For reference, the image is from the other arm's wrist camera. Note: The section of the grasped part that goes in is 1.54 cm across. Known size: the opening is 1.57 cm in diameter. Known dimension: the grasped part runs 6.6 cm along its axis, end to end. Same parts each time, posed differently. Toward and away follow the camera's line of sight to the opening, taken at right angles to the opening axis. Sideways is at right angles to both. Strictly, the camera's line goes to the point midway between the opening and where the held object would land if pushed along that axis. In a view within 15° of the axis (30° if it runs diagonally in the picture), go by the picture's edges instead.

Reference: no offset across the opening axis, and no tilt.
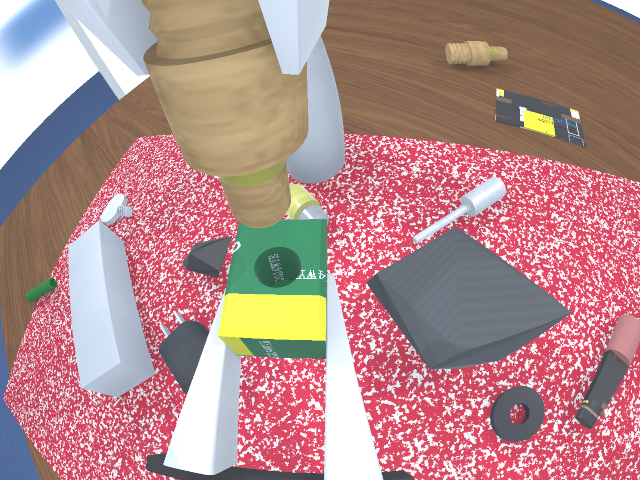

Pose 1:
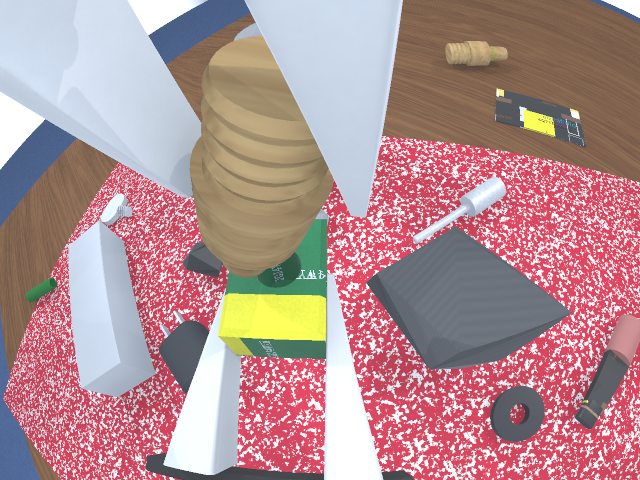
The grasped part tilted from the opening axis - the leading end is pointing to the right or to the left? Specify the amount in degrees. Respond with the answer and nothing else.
Left, 13 deg

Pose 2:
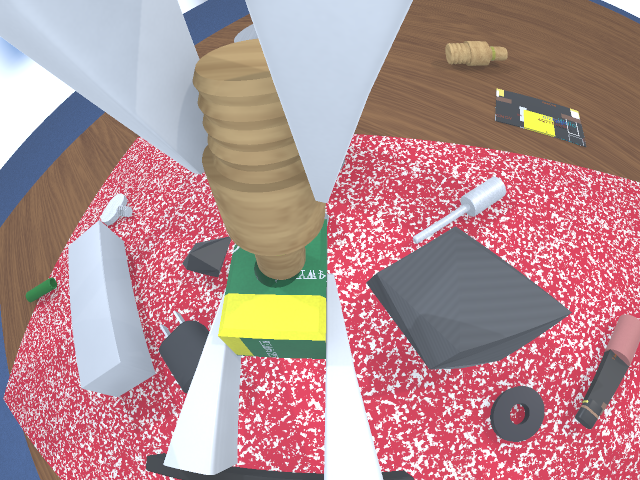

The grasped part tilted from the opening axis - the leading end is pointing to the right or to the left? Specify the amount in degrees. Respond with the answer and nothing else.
Left, 3 deg

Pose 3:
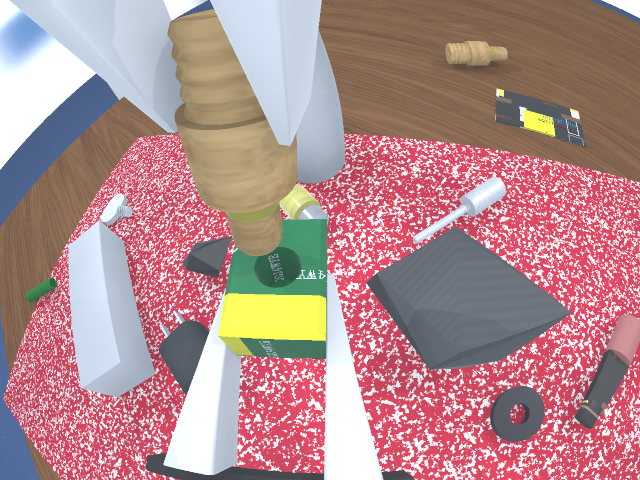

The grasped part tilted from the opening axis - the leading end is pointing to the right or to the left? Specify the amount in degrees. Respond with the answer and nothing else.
Left, 4 deg

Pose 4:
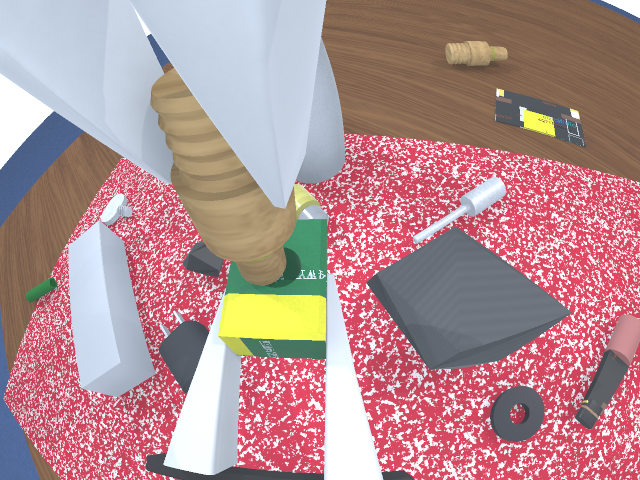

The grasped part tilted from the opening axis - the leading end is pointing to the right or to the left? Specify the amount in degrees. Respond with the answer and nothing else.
0 deg

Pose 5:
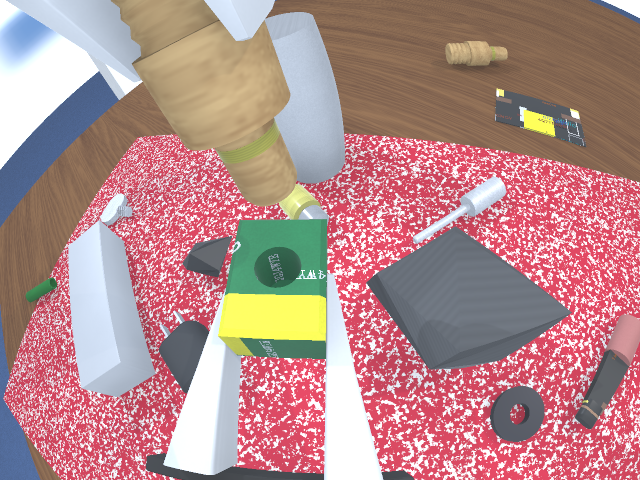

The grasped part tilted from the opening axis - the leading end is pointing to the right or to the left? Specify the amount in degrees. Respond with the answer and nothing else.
Right, 13 deg

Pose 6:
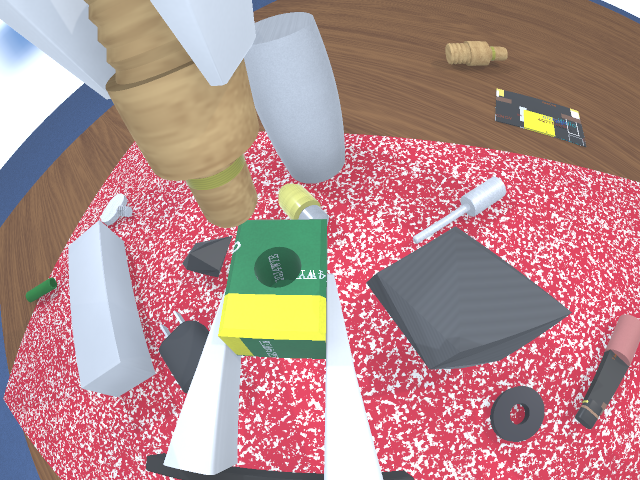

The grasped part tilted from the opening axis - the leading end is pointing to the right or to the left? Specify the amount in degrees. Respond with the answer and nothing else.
Right, 4 deg
